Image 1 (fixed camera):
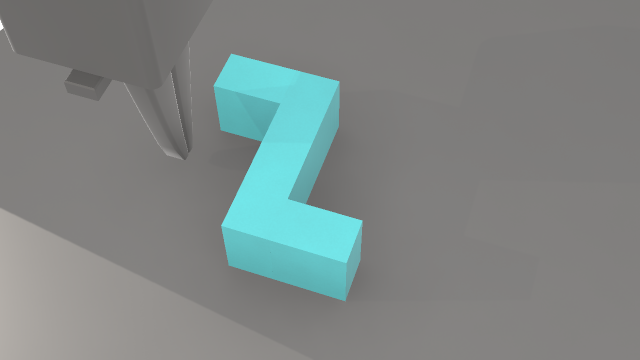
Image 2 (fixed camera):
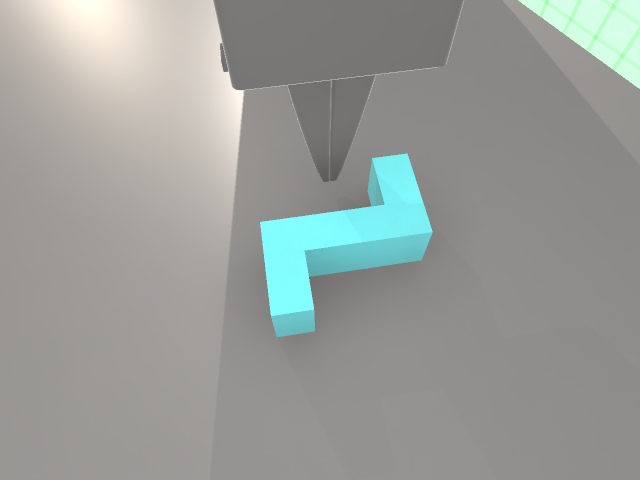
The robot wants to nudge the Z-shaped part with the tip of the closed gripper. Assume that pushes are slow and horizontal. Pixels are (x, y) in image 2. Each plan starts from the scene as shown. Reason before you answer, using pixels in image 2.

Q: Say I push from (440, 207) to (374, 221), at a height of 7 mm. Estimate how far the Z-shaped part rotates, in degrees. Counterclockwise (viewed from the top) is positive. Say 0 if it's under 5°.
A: Center of mass: (344, 242)
Looking along the push, its line passes 13 mm right of the center of mass.
Pushing on the right turns it counterclockwise.
Answer: 9

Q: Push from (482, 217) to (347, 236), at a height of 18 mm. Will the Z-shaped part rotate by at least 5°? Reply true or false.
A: Center of mass: (344, 242)
Looking along the push, its line passes 1 mm right of the center of mass.
That leaves almost no lever to turn it.
Answer: false

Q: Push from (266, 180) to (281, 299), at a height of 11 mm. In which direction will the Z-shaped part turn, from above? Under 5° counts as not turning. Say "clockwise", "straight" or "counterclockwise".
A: Center of mass: (344, 242)
Looking along the push, its line passes 36 mm right of the center of mass.
Pushing on the right turns it counterclockwise.
Answer: counterclockwise
